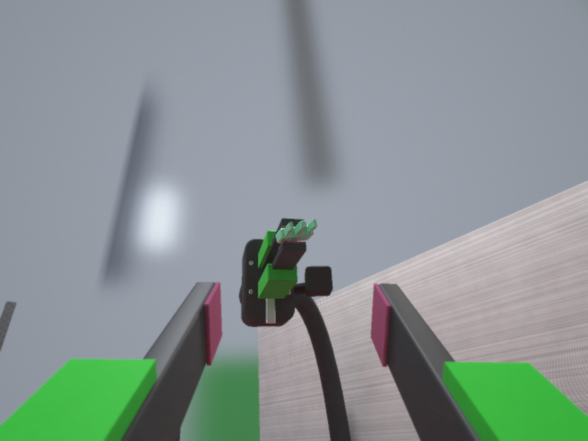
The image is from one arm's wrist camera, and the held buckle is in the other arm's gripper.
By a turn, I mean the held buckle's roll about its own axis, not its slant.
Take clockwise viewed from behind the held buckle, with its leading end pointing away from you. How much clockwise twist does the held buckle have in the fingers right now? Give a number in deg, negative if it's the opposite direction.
11
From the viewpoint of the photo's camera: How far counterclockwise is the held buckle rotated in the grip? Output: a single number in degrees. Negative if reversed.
11
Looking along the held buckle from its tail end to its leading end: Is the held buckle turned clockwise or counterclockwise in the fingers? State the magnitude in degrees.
clockwise, 11°
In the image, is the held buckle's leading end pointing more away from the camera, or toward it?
toward
